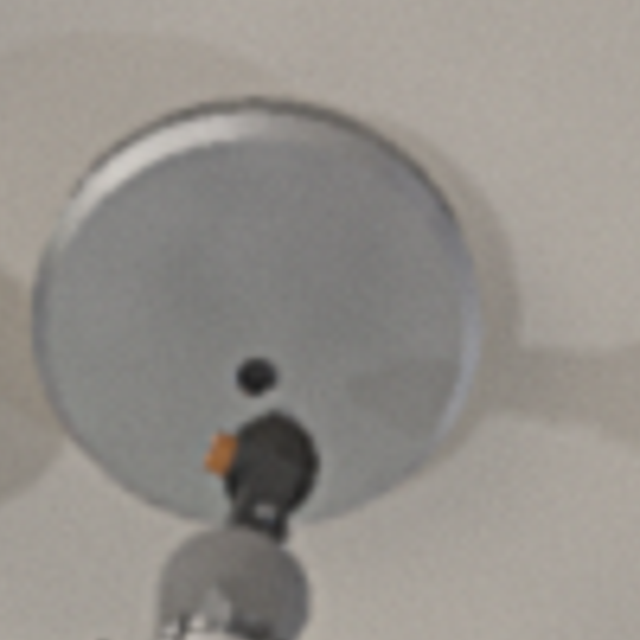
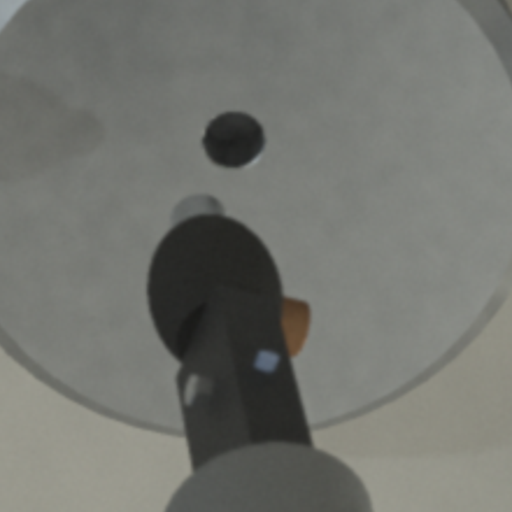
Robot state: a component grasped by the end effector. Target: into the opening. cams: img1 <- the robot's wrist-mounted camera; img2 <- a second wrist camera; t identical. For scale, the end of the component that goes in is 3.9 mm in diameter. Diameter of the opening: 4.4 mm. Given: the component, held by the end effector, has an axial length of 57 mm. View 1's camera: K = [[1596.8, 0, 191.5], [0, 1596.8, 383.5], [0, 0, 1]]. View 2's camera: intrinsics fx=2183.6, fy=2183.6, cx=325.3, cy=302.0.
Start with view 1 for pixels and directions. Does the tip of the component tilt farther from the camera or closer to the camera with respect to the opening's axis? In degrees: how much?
2.9° farther
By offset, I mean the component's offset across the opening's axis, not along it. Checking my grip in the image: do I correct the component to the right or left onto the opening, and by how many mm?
Left, 2.8 mm
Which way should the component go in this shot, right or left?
It should go left.
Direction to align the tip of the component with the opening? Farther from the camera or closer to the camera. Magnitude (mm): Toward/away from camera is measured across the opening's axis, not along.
0.4 mm farther
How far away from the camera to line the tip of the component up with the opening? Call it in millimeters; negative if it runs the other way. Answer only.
0.4
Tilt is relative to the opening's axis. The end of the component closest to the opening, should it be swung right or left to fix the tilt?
It should be swung left.
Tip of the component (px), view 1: (282, 425)
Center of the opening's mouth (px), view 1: (257, 378)
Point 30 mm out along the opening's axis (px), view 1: (244, 522)
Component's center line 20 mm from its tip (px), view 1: (256, 516)
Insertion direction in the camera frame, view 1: [0.07, -0.41, 0.91]
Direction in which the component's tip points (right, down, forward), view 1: [0.16, -0.36, 0.92]
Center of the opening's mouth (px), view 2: (233, 141)
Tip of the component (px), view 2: (198, 217)
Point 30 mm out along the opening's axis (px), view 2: (251, 355)
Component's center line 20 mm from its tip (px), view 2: (235, 385)
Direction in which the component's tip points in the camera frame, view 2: [-0.16, -0.53, 0.83]
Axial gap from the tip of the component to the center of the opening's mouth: 11.3 mm
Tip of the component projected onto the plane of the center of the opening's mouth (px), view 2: (194, 145)
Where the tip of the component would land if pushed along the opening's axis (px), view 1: (284, 376)
